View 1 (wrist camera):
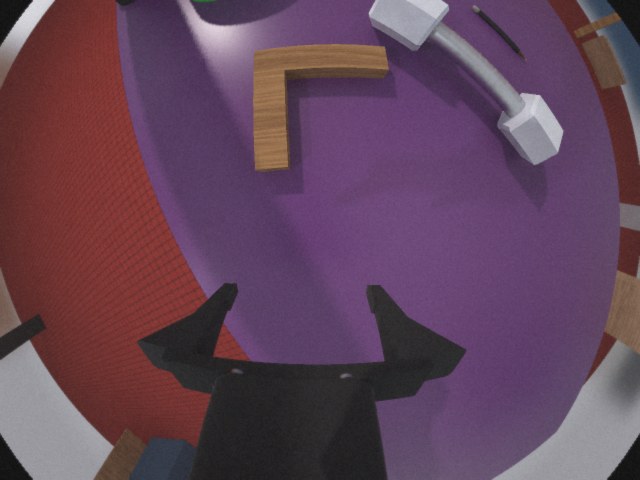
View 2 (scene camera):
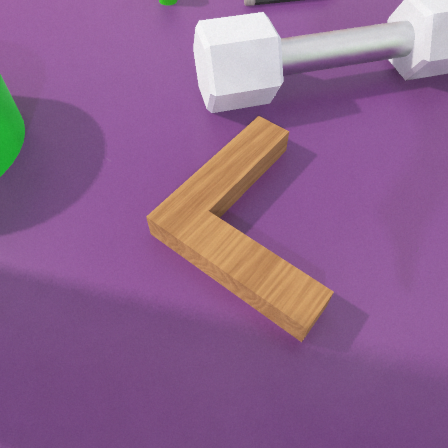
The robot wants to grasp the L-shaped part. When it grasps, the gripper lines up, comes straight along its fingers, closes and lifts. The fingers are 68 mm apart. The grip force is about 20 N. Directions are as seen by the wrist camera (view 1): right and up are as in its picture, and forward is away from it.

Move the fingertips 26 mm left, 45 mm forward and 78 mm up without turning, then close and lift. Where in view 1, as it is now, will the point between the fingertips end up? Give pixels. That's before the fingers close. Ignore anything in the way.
[271, 168]

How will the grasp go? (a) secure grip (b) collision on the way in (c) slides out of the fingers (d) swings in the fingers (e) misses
a

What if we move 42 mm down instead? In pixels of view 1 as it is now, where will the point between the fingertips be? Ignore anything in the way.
[302, 360]

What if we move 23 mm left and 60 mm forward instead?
[278, 272]

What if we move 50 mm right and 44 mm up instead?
[396, 204]

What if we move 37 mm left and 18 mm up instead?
[232, 253]
